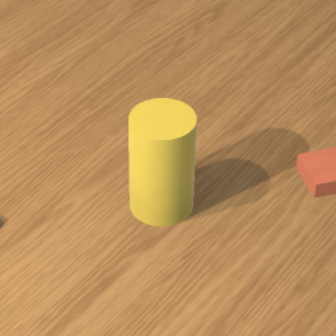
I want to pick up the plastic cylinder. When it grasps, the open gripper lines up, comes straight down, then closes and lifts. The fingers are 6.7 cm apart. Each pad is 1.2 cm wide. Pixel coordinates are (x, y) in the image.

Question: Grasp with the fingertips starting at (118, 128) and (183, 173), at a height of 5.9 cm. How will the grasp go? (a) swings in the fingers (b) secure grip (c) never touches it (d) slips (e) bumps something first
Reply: b
